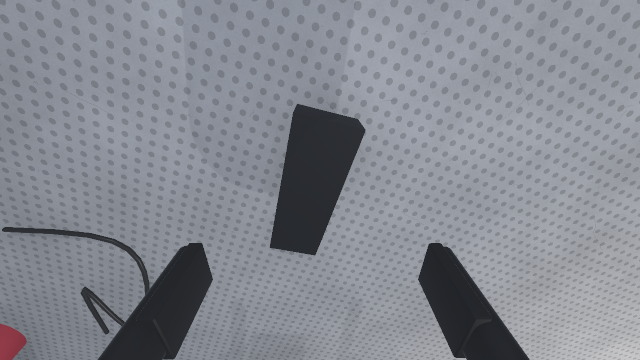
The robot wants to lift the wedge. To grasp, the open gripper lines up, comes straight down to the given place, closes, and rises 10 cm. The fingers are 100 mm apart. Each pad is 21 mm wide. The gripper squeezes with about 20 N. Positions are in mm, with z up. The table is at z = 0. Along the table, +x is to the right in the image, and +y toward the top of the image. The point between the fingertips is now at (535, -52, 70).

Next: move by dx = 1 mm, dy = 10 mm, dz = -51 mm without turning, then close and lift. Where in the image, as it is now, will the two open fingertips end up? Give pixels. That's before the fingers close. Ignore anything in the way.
(239, 188) and (394, 189)

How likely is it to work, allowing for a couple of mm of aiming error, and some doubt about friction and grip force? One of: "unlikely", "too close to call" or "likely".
unlikely
